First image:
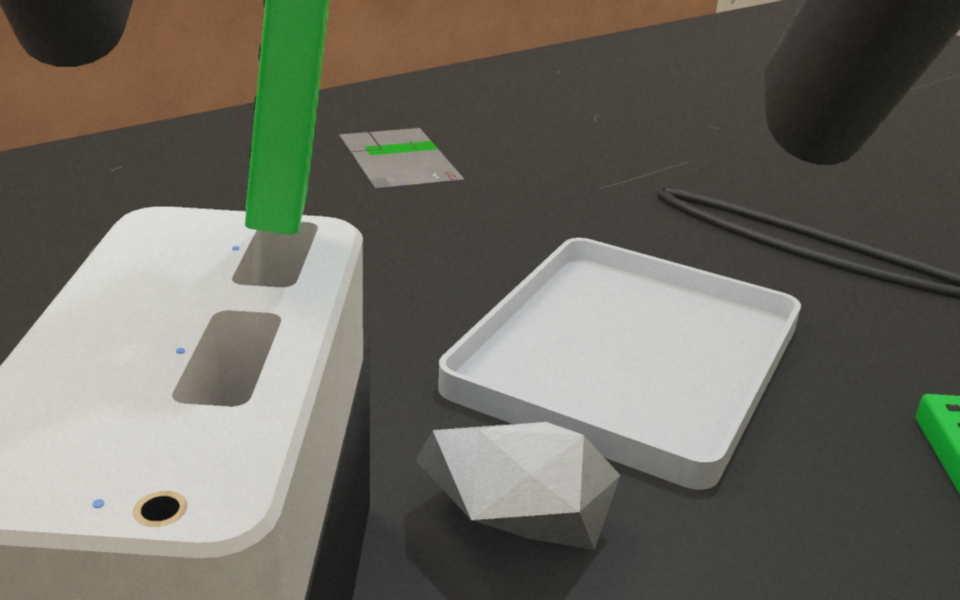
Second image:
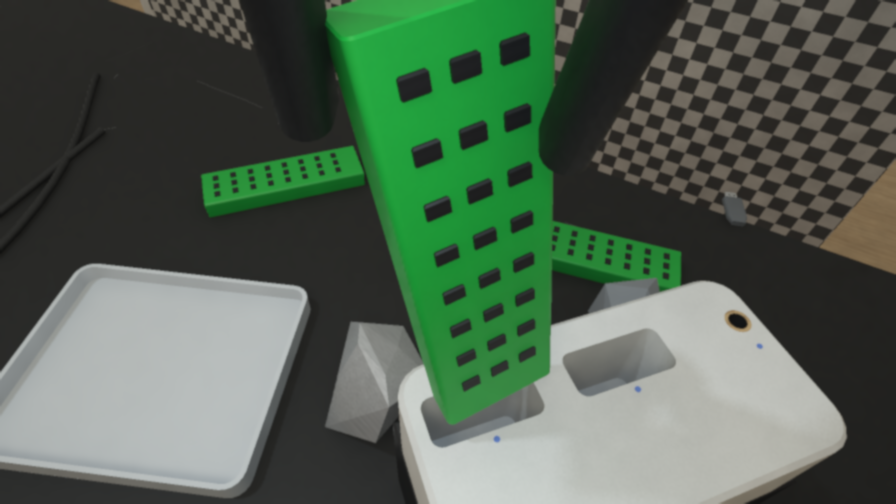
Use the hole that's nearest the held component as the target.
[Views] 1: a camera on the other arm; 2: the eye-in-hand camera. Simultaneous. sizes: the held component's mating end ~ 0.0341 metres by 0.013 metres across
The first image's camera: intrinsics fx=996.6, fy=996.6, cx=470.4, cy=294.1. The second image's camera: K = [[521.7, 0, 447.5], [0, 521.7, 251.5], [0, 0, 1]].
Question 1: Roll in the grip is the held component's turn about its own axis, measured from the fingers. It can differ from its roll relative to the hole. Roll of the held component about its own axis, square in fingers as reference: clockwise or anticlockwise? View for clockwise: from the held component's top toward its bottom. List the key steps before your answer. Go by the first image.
Across its bottom, its midline runs from (253, 206) to (301, 213)
Square in the fingers, that would run from (257, 203) to (297, 216)
So it's rolled about 29° anticlockwise
So: anticlockwise

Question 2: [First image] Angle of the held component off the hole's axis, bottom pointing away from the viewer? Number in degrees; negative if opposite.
-6

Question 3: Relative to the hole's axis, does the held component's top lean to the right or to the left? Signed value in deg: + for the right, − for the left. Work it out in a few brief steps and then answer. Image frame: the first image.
Bottom at (277, 210)
50 mm back along its center line: (298, 11)
If it were straight, that would be at (267, 13)
The difference has a component of 31.5 px to the right
At about 4.35 px/mm, that's 31.5 / 4.35 = 7.2 mm
Its top leans asin(7.2 / 50) = 8° that way, so its bottom points to the left
So: 8

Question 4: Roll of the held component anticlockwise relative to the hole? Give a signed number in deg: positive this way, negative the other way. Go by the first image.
6

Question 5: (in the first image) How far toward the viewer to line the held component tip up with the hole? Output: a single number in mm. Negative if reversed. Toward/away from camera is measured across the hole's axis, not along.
-2.1

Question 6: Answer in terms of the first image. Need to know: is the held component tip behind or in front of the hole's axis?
in front

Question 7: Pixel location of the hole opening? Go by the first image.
(277, 251)

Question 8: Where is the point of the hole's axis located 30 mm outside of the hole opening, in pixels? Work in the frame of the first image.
(271, 144)

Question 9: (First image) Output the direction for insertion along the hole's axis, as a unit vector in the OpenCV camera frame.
[-0.05, 0.87, 0.50]

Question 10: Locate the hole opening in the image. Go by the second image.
(482, 406)

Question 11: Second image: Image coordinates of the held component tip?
(491, 382)

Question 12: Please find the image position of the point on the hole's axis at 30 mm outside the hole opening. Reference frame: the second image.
(492, 358)

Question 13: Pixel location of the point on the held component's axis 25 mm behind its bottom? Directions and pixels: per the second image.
(484, 332)

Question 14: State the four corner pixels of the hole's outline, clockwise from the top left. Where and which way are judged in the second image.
(417, 401), (525, 366), (548, 411), (434, 451)

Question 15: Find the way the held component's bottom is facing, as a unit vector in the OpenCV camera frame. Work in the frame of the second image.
[0.13, 0.70, 0.71]

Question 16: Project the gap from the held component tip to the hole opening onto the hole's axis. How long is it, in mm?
13.0 mm

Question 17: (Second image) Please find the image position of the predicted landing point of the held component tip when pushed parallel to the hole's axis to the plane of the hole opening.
(487, 401)

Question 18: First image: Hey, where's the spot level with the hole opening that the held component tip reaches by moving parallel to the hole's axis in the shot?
(279, 255)
